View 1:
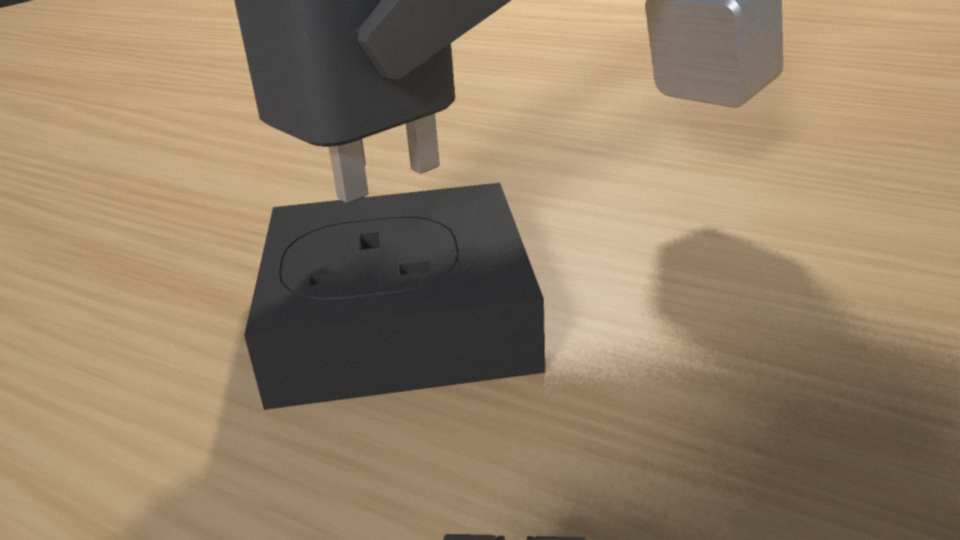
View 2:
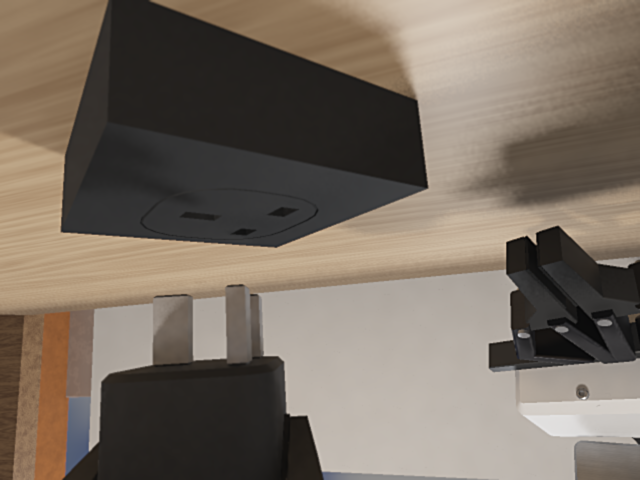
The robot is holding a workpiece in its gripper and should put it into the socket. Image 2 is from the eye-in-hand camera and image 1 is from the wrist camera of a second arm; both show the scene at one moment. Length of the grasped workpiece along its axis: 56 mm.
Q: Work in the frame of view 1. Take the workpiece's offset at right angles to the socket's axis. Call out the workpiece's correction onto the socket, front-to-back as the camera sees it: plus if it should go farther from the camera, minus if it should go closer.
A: -7.3 mm
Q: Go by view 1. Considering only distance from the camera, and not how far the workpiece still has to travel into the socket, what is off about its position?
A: It is too far from the camera
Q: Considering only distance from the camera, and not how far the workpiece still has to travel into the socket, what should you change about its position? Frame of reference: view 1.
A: Move it closer to the camera
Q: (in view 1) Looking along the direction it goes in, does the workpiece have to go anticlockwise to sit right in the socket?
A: No
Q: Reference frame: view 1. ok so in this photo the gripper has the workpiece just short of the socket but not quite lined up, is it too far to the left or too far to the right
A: too far to the right
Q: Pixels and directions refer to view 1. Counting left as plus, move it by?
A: 2.6 mm
